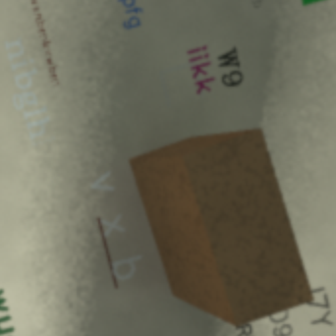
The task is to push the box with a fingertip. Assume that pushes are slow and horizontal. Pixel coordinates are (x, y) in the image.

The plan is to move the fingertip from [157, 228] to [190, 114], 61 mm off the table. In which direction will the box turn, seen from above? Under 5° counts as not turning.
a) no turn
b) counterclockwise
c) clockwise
c
